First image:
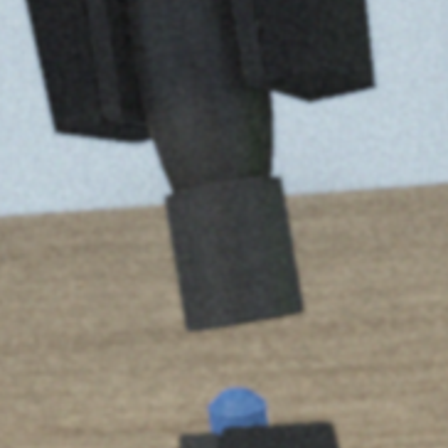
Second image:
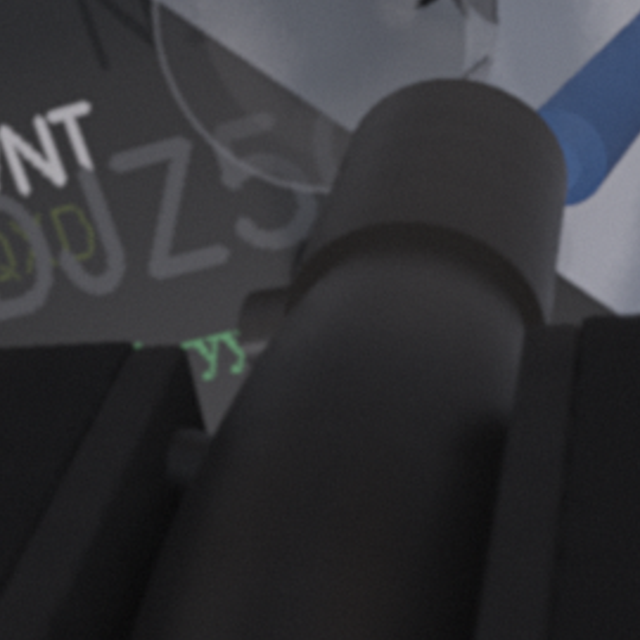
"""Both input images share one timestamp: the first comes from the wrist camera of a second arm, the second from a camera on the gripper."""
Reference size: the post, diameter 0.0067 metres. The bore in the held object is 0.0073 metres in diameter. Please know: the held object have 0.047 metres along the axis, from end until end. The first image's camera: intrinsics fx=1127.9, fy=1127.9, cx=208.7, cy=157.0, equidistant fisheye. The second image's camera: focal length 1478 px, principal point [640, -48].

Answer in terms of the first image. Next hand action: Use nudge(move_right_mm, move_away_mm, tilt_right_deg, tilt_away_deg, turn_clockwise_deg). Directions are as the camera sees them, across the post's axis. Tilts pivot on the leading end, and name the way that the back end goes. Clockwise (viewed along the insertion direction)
nudge(-1.8, 3.5, 4, -17, 0)
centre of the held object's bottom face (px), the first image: [245, 322]
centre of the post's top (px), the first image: [236, 393]
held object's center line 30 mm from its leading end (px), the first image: [200, 56]
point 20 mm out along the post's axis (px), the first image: [219, 225]
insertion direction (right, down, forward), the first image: [0.10, 0.98, 0.16]
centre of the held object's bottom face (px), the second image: [457, 173]
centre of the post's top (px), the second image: [552, 165]
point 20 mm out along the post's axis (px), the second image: [448, 282]
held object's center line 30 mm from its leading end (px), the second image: [354, 562]
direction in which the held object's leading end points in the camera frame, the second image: [0.03, -0.40, 0.92]
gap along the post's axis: 10 mm
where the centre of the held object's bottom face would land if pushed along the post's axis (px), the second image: [506, 127]
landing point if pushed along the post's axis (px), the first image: [253, 403]
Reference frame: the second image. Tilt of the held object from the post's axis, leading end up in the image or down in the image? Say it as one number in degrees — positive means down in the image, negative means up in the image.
-13
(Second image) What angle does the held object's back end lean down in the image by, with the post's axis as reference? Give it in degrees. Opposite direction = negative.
13
